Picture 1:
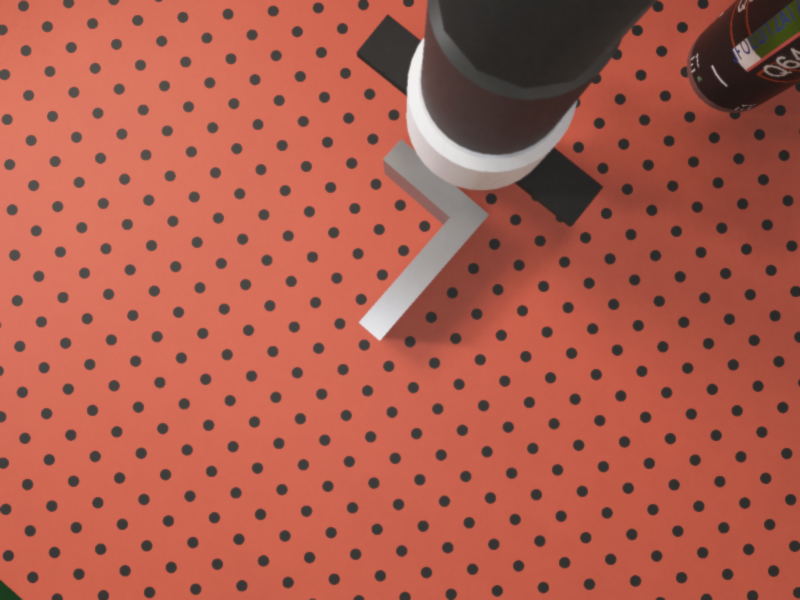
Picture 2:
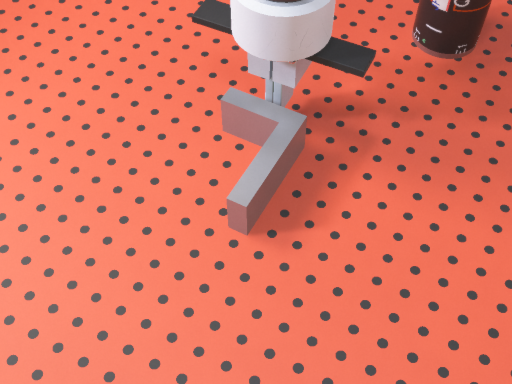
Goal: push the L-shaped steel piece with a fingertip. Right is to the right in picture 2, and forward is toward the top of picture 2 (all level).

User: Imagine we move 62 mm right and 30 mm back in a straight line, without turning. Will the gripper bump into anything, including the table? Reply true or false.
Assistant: false
